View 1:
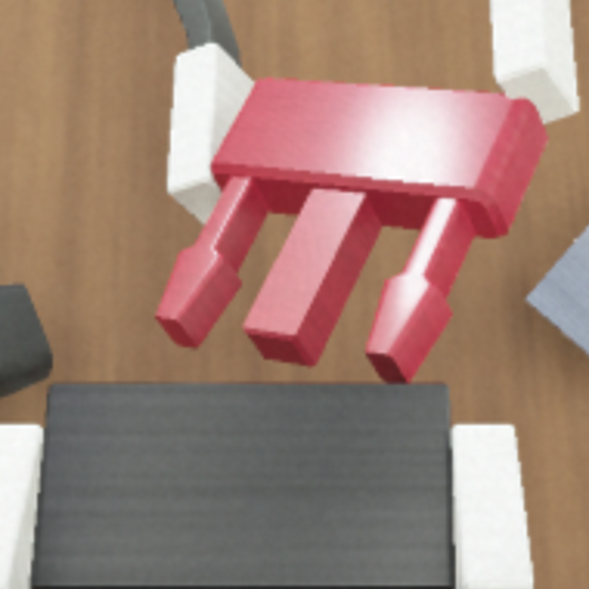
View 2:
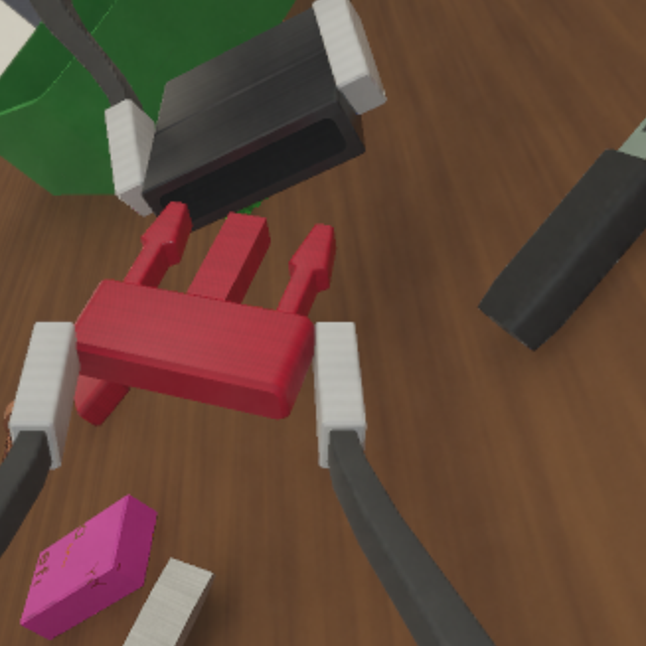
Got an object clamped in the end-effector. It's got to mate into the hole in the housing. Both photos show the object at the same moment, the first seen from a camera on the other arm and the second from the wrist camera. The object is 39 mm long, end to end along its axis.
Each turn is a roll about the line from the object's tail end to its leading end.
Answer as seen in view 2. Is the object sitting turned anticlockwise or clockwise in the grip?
anticlockwise
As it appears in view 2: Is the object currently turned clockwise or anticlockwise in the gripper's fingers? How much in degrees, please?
9° anticlockwise
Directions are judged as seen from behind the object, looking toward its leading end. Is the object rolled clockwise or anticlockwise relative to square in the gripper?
anticlockwise
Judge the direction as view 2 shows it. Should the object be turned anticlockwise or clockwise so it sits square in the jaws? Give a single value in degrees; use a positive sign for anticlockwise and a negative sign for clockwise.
-9
